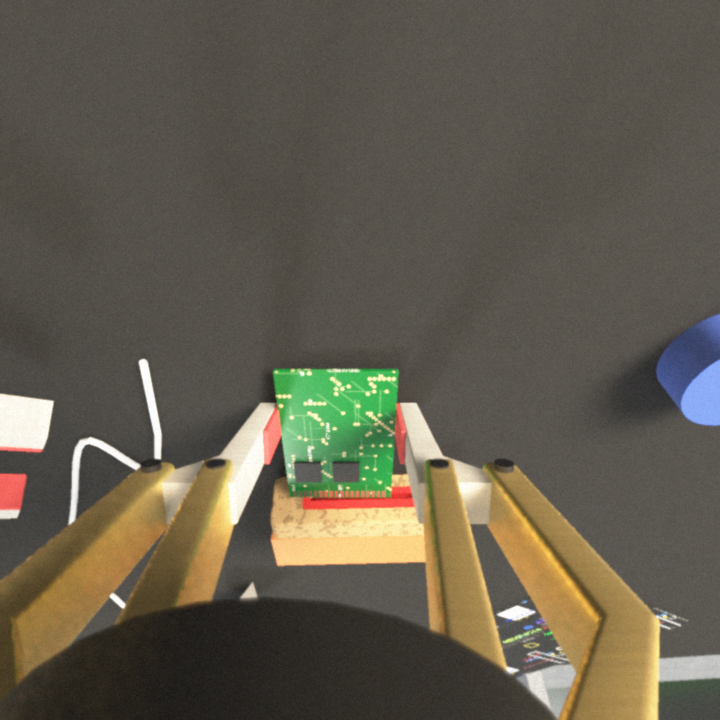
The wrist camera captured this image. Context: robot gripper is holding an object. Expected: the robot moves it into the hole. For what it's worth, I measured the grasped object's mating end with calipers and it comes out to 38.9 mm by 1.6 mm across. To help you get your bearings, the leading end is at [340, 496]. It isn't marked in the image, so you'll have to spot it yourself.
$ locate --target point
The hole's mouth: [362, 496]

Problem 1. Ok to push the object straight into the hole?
Not yet. Tilt the object's rear end 7° closer to the camera, pivoting on its leading end. Shift the object 8.4 mm right. Then guide it straight in.
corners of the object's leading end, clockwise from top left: [290, 494], [390, 494], [390, 497], [290, 497]
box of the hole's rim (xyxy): [310, 492, 413, 500]
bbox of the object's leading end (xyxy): [290, 494, 390, 497]
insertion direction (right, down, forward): [0.00, 0.75, 0.66]
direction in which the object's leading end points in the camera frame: [0.00, 0.82, 0.57]
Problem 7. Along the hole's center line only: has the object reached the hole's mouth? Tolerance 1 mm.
yes
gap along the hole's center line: 0.3 mm
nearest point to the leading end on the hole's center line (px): [362, 496]
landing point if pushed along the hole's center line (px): [340, 496]
